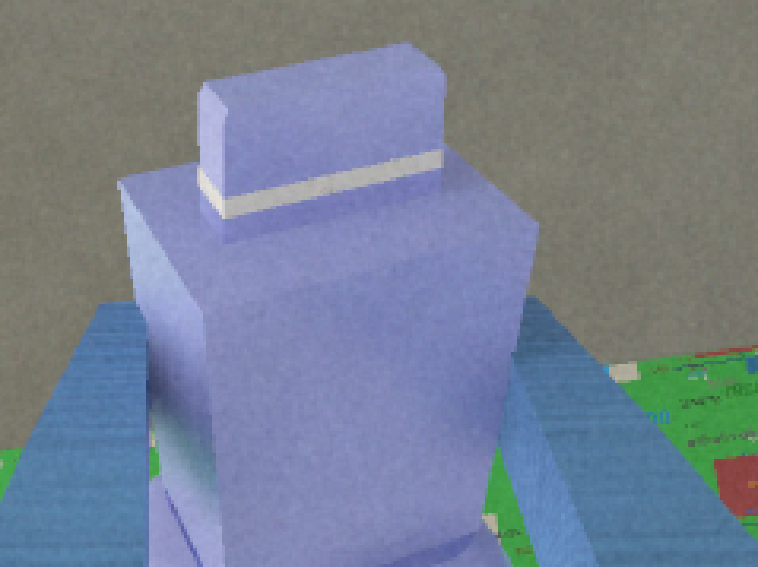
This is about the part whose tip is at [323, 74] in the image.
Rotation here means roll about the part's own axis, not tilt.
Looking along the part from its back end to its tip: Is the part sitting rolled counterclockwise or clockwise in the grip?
clockwise
